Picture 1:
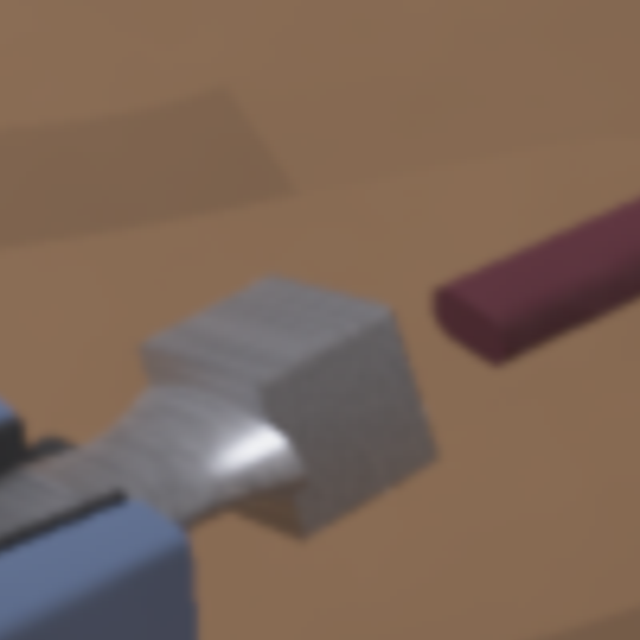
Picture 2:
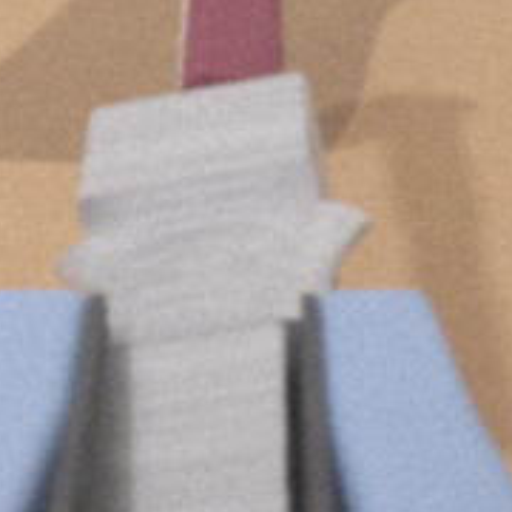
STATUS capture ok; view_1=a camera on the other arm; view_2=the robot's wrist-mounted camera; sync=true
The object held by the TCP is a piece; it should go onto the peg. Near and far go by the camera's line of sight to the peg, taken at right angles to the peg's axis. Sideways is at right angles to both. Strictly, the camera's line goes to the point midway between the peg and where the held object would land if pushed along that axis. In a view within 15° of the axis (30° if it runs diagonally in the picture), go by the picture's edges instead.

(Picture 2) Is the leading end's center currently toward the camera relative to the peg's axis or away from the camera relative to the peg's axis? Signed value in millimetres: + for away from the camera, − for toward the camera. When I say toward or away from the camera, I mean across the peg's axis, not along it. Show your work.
Picture 2: leading end at (214, 153), peg at (232, 100)
Picture 1: leading end at (354, 364), peg at (467, 326)
Let g be the gap along the axis, d the offset away from picture 2's camera, and s the offset to the right in picture 2
s ≈ -1.7 mm
In picture 2 it looks 5.6 mm out along the axis: 0.47 g + 0.88 d + 0.01 s = 5.6
In picture 1 it looks 11.3 mm out along the axis: 0.87 g + 0.29 d - 0.4 s = 11.3
Solving: g = 12.3 mm, d = -0.2 mm
Final answer: -0.2
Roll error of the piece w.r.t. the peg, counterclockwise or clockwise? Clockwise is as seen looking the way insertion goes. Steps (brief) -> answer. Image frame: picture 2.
Across its leading end, its midline runs from (109, 171) to (321, 135)
Matched to the peg, that would run from (105, 146) to (322, 160)
So it's rolled about 16° counterclockwise
Final answer: counterclockwise
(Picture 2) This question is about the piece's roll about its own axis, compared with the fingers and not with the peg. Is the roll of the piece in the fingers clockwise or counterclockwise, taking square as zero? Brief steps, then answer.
Across its leading end, its midline runs from (109, 171) to (321, 135)
Square in the fingers, that would run from (106, 153) to (322, 154)
So it's rolled about 12° counterclockwise
Final answer: counterclockwise
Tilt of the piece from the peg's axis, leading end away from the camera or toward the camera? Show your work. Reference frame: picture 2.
Leading end at (214, 153)
30 mm back along its center line: (205, 352)
If it were straight, that would be at (205, 328)
The difference has a component of 24.5 px away from the camera
At about 9.03 px/mm, that's 24.5 / 9.03 = 2.7 mm
Its back end leans asin(2.7 / 30) = 5° that way, so its leading end points toward the camera
Final answer: toward
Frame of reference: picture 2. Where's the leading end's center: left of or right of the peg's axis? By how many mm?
left, 1.7 mm
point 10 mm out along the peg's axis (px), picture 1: (384, 364)
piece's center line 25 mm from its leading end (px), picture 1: (130, 489)
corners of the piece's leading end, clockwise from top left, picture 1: (268, 271), (393, 304), (444, 463), (318, 420)
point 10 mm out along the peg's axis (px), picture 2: (231, 145)
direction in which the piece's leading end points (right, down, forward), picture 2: [0.01, -0.63, 0.78]
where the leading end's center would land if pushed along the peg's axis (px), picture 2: (217, 97)
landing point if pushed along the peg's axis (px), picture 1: (456, 318)
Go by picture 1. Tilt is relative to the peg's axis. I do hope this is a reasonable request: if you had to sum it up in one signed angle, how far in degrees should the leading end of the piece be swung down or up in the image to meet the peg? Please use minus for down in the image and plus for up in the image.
-4°
